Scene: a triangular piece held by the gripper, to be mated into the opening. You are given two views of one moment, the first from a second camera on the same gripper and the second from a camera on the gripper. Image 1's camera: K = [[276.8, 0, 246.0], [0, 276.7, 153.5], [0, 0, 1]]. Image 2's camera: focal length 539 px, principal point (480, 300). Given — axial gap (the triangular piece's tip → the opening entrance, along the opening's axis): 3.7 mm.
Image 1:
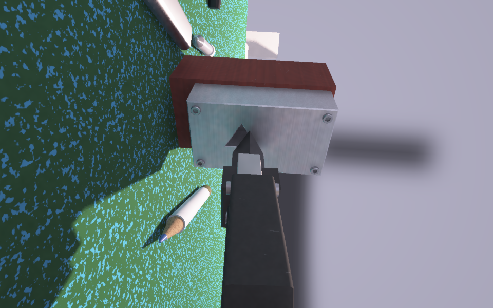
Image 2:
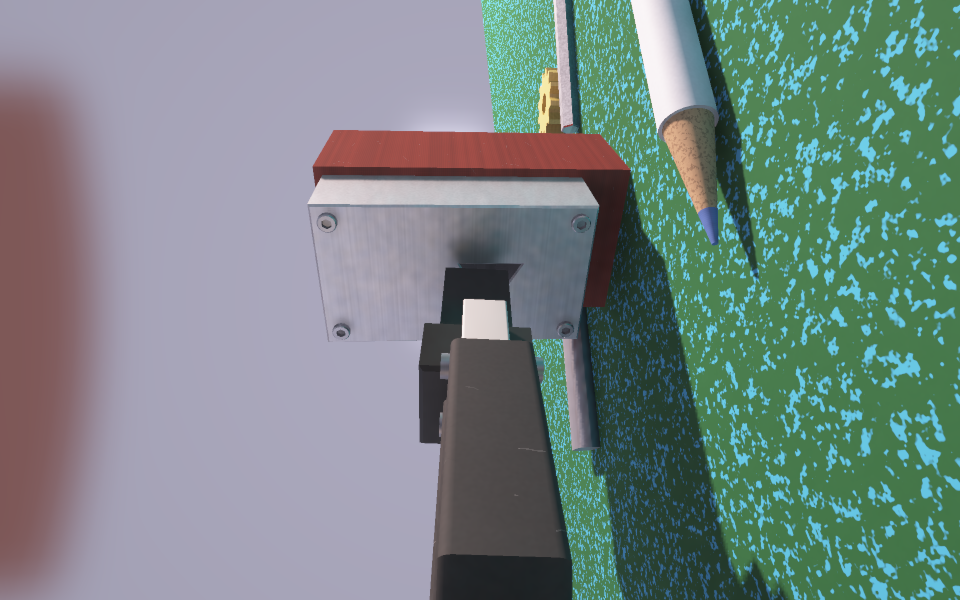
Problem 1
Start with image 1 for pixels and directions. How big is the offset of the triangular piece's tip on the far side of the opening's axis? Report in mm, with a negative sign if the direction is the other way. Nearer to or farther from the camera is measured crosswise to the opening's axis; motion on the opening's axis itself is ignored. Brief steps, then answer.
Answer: Image 1: leading end at (248, 145), opening at (241, 139)
Image 2: leading end at (475, 282), opening at (490, 280)
Let g be the gap along the axis, d the offset away from image 1's camera, and s the offset to the right in image 1
s ≈ 5.1 mm
In image 1 it looks 2.8 mm out along the axis: 0.58 g + 0.81 d - 0.02 s = 2.8
In image 2 it looks 0.1 mm out along the axis: 0.52 g - 0.83 d - 0.2 s = 0.1
Solving: g = 3.7 mm, d = 1.0 mm
Answer: 1.0

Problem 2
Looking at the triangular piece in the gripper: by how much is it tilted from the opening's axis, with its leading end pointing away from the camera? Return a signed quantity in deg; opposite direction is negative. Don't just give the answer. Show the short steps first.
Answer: If it were straight, the triangular piece would be seen about 36° from end-on
It's seen about 34° from end-on
Its back end leans 36 - 34 = 2° nearer to the camera, so its leading end points further from the camera
Answer: 2

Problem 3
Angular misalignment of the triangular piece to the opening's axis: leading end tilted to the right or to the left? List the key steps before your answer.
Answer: Leading end at (248, 145)
10 mm back along its center line: (248, 154)
If it were straight, that would be at (247, 154)
The difference has a component of 1.0 px to the right
At about 1.63 px/mm, that's 1.0 / 1.63 = 0.6 mm
Its back end leans asin(0.6 / 10) = 3° that way, so its leading end points to the left
Answer: Left
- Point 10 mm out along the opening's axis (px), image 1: (240, 149)
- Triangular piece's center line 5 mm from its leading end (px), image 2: (475, 291)
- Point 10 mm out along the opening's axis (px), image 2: (492, 296)
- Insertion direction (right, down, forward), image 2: [-0.06, -0.54, 0.84]
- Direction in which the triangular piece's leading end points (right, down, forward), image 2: [0.00, -0.58, 0.81]
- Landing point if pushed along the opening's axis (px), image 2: (475, 276)
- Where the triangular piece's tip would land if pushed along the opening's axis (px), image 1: (248, 141)

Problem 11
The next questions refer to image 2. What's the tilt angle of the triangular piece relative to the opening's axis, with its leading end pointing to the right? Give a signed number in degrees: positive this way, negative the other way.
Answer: 4

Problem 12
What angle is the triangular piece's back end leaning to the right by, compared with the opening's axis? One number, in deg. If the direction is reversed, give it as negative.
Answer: -4
